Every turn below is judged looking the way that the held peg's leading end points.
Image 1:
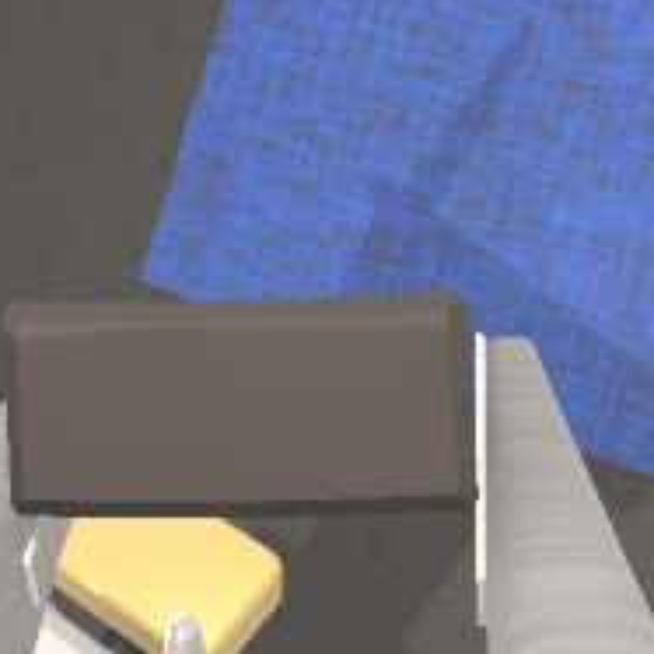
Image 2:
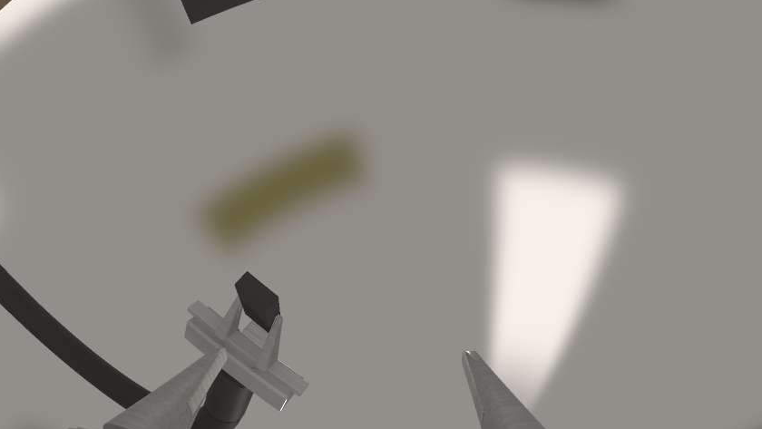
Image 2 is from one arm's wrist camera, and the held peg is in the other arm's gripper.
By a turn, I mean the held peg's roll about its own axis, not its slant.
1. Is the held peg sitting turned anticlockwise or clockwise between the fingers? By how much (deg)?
3° anticlockwise
